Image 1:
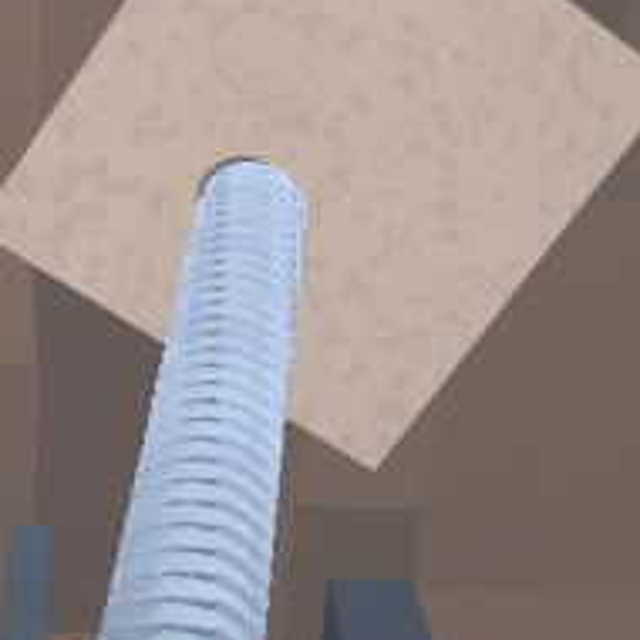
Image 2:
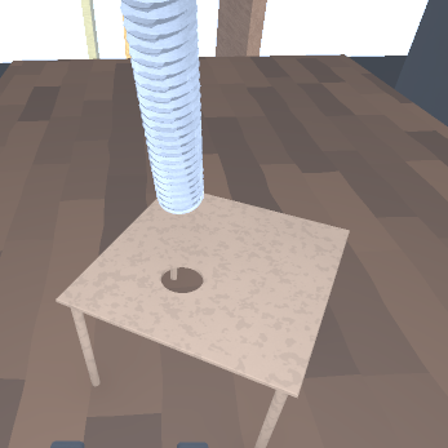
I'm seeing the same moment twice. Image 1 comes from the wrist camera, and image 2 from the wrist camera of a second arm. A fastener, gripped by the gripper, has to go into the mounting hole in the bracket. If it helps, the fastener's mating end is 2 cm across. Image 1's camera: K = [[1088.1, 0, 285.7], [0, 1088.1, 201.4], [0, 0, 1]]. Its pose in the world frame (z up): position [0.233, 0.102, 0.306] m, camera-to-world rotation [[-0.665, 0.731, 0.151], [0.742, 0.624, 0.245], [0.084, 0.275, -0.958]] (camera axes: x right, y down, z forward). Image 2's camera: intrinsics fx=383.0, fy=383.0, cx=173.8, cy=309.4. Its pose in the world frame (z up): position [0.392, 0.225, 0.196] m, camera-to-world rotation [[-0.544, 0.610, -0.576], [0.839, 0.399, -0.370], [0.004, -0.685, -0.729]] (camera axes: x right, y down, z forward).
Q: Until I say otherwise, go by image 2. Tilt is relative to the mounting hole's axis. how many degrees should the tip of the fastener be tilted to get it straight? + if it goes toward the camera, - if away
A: +19°
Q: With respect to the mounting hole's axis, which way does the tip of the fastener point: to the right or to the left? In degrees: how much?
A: Right, 5°
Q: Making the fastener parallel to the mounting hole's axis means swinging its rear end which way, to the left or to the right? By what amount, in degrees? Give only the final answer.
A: Right, 5°
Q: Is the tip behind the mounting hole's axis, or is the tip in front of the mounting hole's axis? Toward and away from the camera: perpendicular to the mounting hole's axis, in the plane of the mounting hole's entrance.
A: Behind
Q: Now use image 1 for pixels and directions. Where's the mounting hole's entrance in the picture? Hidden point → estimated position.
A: [242, 201]
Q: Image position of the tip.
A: [252, 203]
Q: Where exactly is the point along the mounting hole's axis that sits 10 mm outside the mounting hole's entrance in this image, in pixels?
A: [244, 214]
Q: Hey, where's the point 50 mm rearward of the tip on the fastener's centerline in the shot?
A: [222, 392]
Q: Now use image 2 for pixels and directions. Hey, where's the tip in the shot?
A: [180, 196]
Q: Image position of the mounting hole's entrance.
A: [182, 278]
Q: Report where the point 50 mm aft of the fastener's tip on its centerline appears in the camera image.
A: [168, 86]
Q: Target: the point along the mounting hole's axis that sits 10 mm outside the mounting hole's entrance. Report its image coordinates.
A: [182, 261]
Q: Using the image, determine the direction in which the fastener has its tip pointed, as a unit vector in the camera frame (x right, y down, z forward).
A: [0.09, 0.40, 0.91]
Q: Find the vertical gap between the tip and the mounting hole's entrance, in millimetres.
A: 37 mm
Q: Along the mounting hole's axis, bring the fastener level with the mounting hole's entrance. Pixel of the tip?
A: [179, 264]
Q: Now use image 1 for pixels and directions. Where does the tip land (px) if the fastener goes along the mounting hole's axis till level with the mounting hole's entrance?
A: [243, 156]
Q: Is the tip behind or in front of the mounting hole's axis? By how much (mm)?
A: In front, 10 mm
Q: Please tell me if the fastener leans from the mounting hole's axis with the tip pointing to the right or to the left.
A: Right
